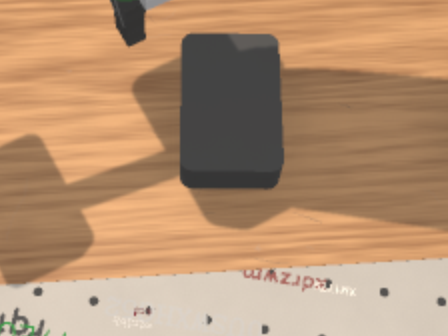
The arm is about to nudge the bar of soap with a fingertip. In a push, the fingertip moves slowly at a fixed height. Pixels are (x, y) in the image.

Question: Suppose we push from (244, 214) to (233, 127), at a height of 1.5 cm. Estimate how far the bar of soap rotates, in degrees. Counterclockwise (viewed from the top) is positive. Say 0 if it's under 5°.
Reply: 0
